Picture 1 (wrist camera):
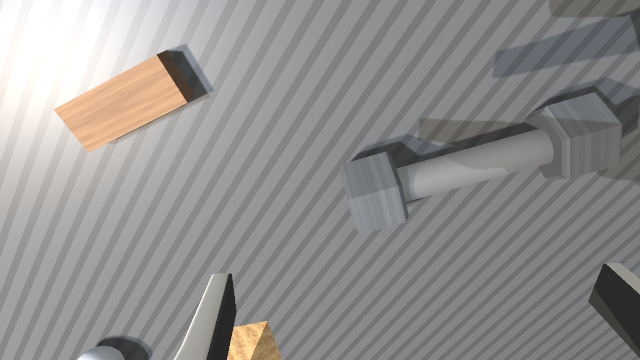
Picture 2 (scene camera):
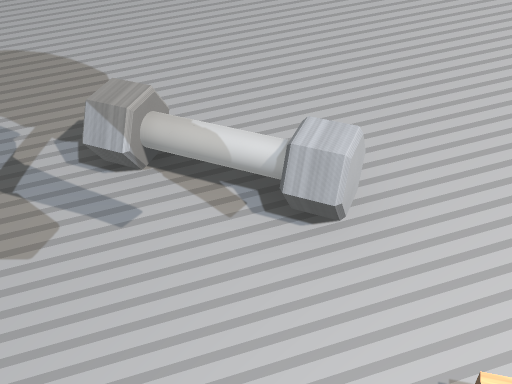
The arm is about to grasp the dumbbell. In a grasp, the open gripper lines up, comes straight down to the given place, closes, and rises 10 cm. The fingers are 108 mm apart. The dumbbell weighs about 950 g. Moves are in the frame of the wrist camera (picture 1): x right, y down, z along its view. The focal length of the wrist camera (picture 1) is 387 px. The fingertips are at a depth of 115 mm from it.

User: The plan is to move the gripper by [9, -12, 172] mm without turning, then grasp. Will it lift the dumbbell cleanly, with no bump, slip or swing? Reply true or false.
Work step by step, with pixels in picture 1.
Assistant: Open fingertips: [298, 209] and [443, 206]
Their height above the table: 15 mm
Way in: clear.
The fingers overlap it by 33 mm from their tips.
Width at the pads: 39 mm
Once gripped, the pads press on it about 10° from head-on.
Weight: about 950 g
Center of mass: [469, 166], 72 mm horizontally from the middle of where it's gripped
That's more twist than the pads can resist.
Answer: false

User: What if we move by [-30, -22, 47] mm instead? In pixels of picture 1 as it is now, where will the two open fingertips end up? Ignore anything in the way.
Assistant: [187, 206] and [445, 201]

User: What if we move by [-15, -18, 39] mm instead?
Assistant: [217, 217] and [488, 212]

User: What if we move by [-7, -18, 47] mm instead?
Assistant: [243, 216] and [500, 211]

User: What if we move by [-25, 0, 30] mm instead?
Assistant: [183, 269] and [471, 261]
